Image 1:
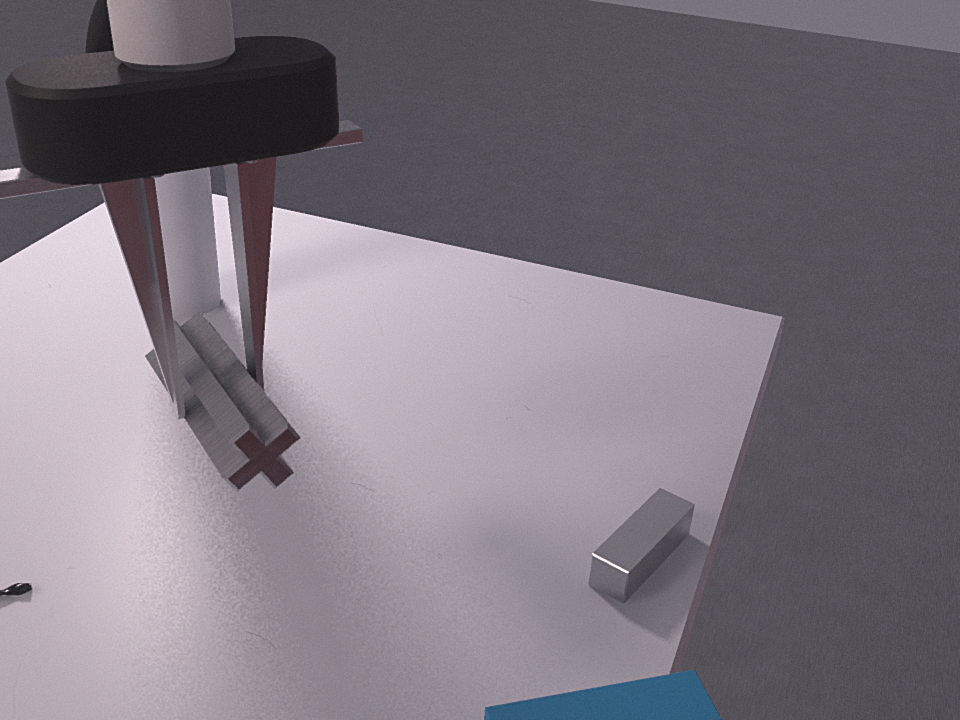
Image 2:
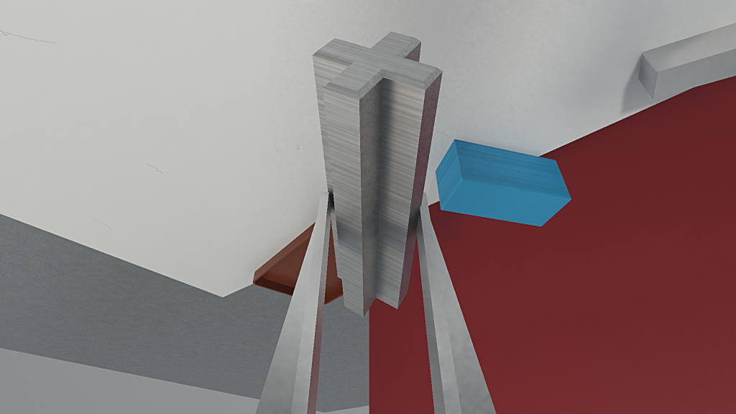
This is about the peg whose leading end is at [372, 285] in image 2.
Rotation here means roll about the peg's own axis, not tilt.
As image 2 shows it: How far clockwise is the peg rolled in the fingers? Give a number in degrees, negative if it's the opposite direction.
+31
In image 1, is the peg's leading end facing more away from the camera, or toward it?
toward
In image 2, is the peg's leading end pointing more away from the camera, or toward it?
away
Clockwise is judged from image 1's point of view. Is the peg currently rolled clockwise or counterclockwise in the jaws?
counterclockwise
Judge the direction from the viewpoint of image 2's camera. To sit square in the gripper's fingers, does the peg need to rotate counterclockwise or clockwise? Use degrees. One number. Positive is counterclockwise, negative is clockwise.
+31
